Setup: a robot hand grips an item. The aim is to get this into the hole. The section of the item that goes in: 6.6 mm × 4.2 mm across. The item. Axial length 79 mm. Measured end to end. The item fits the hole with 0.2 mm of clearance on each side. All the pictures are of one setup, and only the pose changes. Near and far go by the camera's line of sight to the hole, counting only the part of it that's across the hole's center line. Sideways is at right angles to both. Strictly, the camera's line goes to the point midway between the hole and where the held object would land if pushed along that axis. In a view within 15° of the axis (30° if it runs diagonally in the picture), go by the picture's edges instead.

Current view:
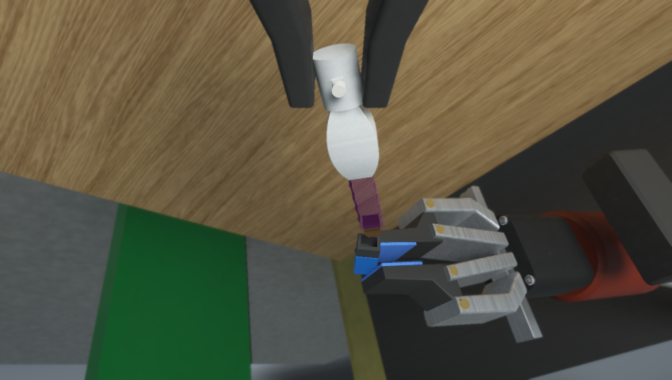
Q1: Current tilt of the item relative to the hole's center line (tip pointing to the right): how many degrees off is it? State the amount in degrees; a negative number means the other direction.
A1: 15

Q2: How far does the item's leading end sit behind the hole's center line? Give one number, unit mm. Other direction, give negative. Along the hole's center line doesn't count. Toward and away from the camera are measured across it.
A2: 2.2
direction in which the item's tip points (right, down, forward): [0.21, 0.72, 0.66]

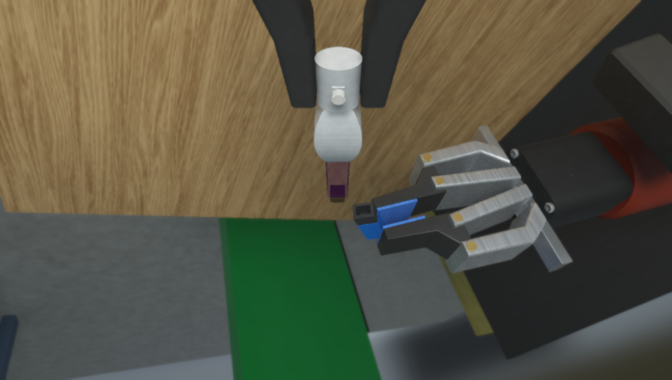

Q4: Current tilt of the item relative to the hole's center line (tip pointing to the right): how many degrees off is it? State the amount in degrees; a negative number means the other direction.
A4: -16

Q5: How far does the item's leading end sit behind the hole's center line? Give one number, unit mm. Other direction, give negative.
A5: 7.6
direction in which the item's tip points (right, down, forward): [0.00, 0.51, 0.86]

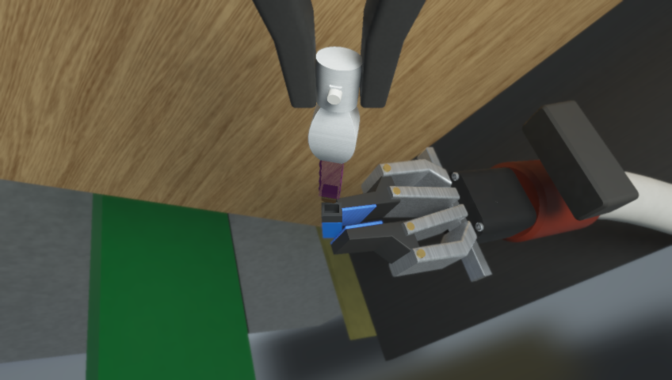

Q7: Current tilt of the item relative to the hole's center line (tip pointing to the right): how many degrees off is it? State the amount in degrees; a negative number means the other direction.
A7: -3

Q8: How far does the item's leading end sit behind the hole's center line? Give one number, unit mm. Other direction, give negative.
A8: 0.5
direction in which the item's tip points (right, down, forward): [-0.05, 0.51, 0.86]

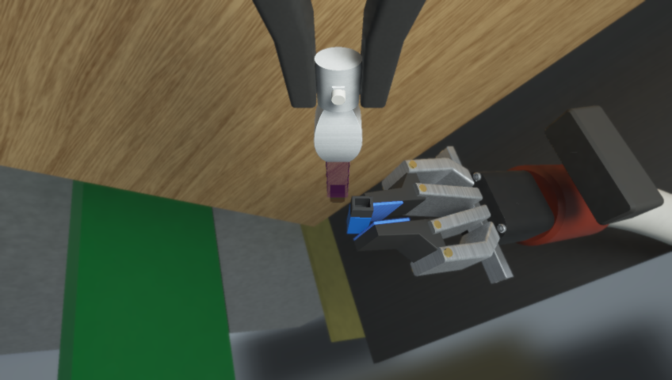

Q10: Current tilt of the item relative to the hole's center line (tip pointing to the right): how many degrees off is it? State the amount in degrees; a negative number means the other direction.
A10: 3
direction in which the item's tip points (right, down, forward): [0.00, 0.51, 0.86]

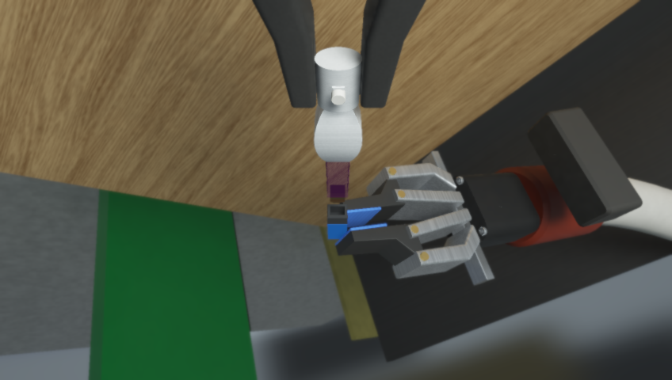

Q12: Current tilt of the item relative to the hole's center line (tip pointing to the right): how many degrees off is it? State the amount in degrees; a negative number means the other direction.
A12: 0

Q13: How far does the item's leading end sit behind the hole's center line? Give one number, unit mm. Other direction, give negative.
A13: 0.0
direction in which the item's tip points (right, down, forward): [0.00, 0.51, 0.86]

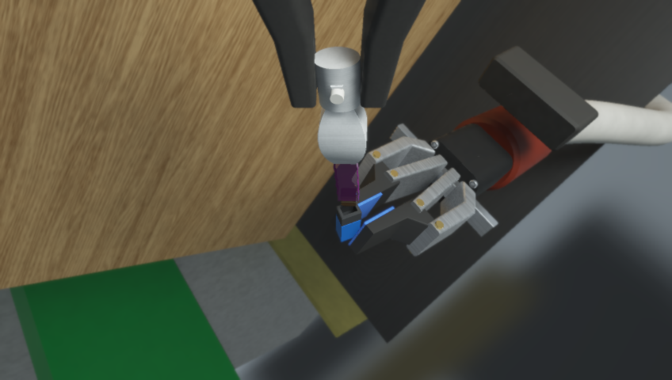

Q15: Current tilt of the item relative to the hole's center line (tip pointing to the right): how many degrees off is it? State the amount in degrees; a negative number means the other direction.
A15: 4

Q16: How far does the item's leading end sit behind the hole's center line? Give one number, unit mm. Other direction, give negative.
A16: 1.5
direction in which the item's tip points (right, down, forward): [0.07, 0.53, 0.84]

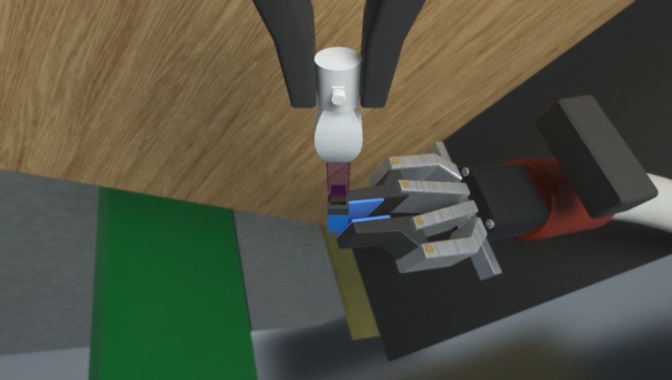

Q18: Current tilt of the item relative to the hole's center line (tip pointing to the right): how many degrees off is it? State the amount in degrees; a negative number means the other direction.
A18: 0

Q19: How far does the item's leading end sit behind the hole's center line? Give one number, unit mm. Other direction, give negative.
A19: 0.0
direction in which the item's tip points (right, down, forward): [0.01, 0.50, 0.86]

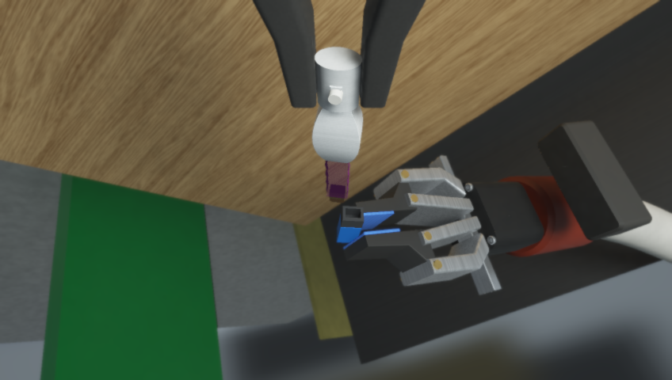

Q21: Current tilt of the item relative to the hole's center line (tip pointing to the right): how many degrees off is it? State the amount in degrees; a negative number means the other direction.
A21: 5

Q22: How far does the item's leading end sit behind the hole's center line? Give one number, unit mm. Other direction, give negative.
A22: 4.0
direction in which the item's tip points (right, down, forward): [0.00, 0.51, 0.86]
